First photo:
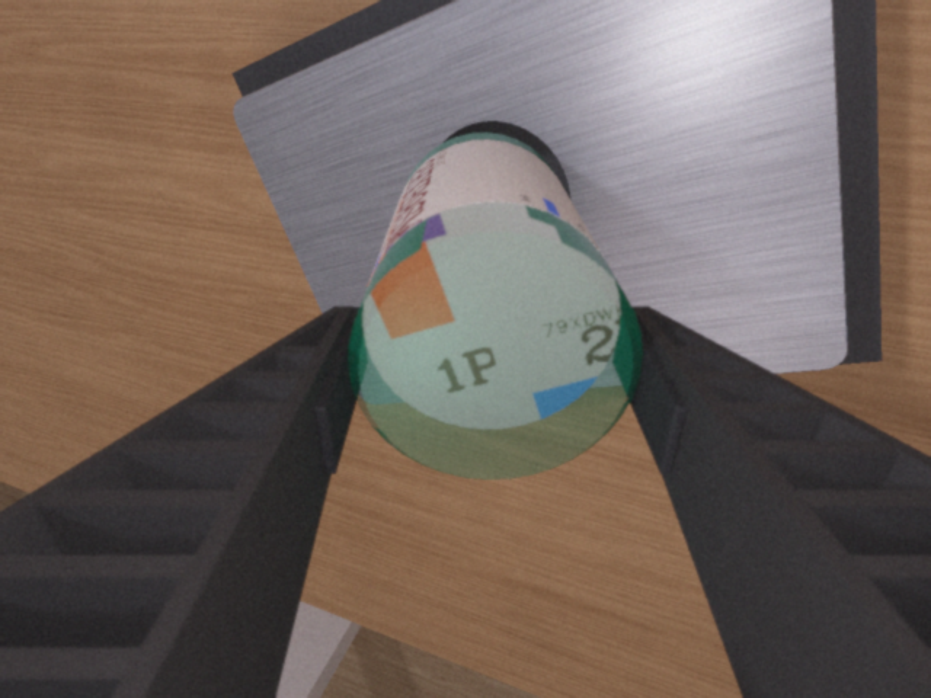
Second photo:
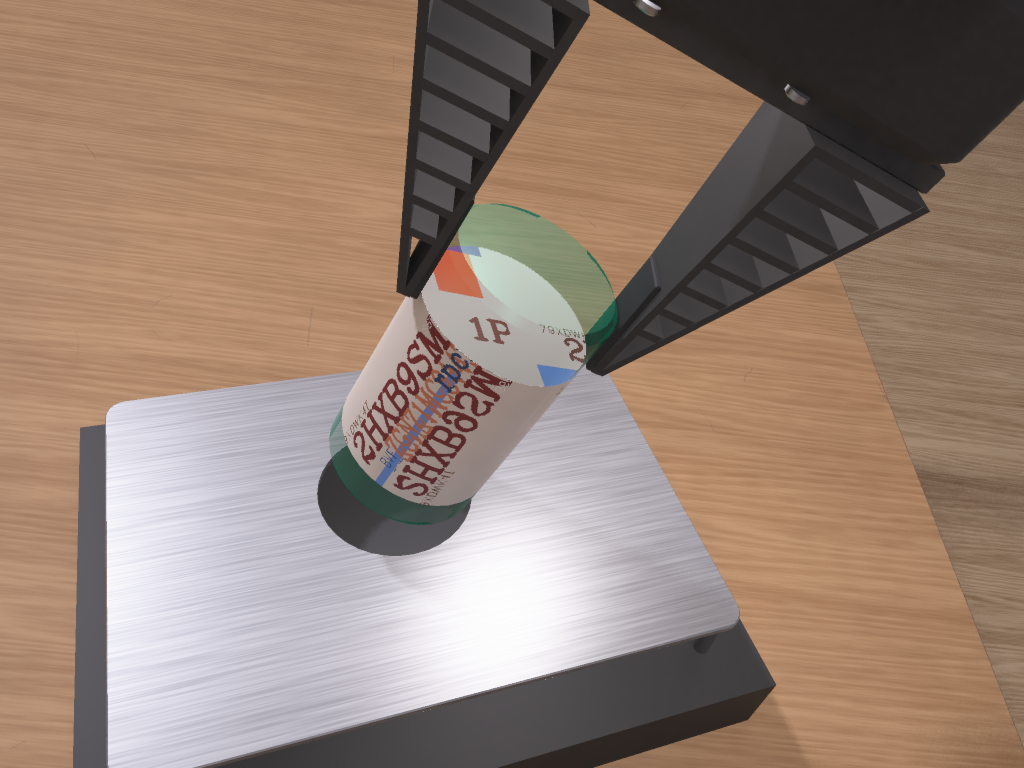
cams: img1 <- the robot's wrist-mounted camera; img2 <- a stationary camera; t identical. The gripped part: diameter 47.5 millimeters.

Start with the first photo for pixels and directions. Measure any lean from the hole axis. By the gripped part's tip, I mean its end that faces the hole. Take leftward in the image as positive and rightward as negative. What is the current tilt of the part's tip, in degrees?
21°

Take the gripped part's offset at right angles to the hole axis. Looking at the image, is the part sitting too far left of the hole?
No
